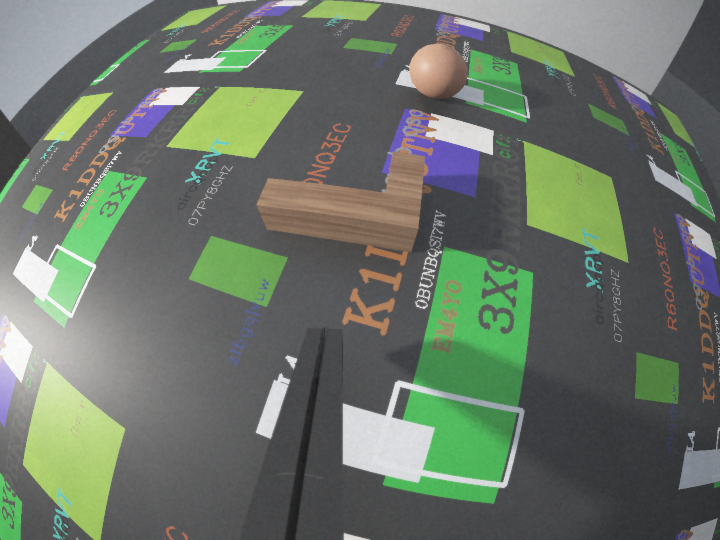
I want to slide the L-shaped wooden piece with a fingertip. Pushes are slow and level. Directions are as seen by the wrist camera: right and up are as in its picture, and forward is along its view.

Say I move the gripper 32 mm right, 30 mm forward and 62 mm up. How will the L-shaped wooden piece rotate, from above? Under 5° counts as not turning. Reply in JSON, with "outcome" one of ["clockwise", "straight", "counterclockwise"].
{"outcome": "counterclockwise"}
